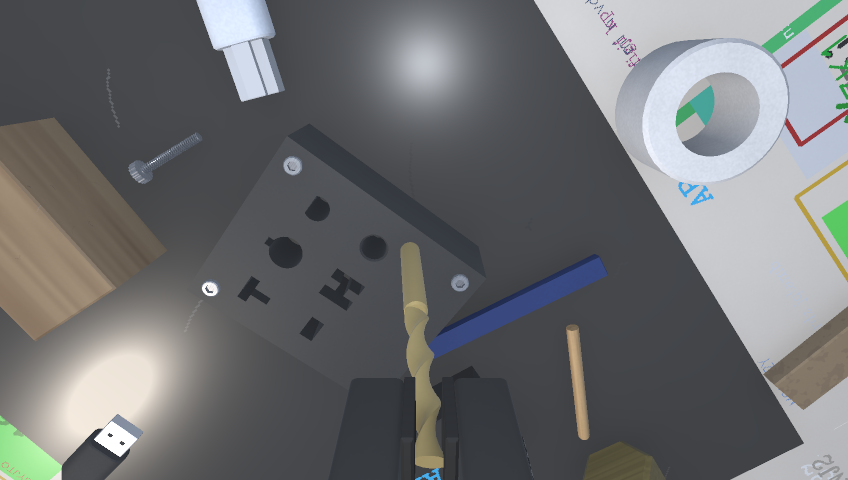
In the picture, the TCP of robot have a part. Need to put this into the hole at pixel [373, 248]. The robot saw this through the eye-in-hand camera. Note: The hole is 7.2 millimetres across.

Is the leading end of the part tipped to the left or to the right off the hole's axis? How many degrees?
4.9° left
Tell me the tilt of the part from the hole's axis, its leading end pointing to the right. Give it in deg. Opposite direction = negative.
-4.9
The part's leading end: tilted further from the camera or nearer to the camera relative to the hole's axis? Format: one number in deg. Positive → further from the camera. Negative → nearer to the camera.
-2.0
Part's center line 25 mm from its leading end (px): [414, 292]
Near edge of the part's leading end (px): [411, 243]
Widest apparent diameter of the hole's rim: 25 px
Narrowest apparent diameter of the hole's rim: 23 px
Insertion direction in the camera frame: [0.01, -0.34, 0.94]
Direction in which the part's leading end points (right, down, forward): [-0.07, -0.39, 0.92]
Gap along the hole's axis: 0.3 mm
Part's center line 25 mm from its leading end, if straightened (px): [405, 288]
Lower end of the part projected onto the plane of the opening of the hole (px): [409, 249]
